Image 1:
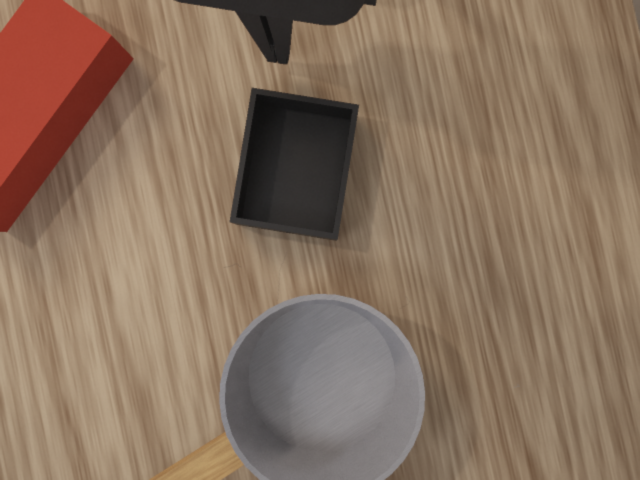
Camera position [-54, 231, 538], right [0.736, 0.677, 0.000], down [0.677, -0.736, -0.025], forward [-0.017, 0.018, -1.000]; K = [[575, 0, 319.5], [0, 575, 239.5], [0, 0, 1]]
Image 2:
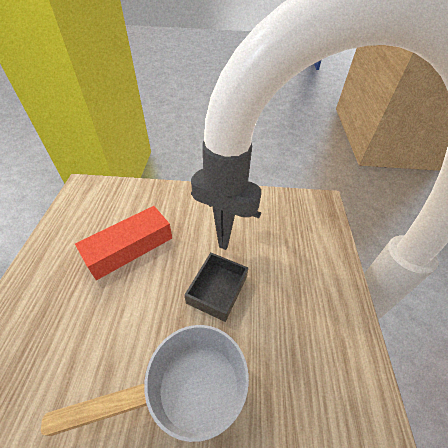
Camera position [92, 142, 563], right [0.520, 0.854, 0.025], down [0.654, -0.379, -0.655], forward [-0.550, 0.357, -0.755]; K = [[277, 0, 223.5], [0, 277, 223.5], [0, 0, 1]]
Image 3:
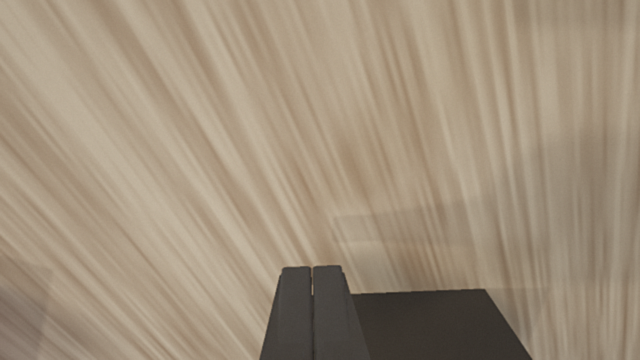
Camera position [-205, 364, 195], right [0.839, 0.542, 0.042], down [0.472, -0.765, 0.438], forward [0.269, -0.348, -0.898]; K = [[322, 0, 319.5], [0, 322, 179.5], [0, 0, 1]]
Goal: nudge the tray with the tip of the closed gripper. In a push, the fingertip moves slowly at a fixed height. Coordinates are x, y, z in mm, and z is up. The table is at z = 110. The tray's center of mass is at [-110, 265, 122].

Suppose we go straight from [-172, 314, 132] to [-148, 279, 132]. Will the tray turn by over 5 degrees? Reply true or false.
true
